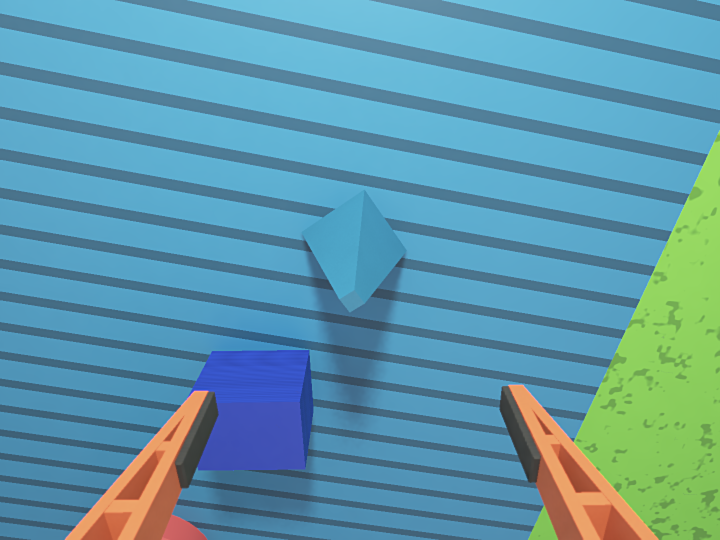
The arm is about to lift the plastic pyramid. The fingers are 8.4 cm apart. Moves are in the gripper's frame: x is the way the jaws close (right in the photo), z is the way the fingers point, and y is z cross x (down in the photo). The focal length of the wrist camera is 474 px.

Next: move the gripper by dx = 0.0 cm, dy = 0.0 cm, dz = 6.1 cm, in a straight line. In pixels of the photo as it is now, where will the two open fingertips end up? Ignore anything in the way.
(258, 307) and (460, 303)

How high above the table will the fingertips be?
5.9 cm

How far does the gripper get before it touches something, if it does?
All the way
